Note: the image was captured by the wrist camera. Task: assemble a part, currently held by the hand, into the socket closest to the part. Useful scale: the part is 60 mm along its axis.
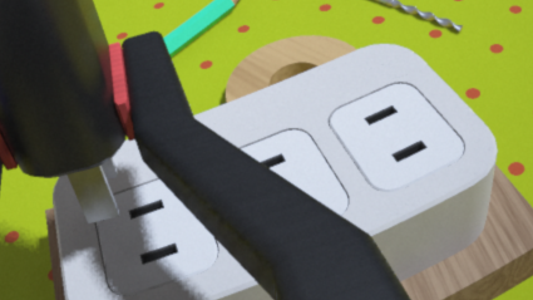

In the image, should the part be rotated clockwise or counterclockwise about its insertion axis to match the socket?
counterclockwise
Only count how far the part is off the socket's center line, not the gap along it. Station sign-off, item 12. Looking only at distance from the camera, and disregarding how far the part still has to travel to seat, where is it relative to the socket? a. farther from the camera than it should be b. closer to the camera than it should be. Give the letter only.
a
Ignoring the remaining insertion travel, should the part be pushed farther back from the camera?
No.
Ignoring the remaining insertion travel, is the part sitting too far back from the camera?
Yes.
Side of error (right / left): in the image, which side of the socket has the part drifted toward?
Left
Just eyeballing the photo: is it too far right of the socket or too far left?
It's too far left.
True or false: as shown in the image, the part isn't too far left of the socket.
False
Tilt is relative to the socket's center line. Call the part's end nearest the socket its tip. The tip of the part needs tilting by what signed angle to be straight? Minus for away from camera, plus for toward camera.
-7.3°
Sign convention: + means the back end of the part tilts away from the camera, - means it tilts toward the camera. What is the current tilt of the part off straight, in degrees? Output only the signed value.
+7.3
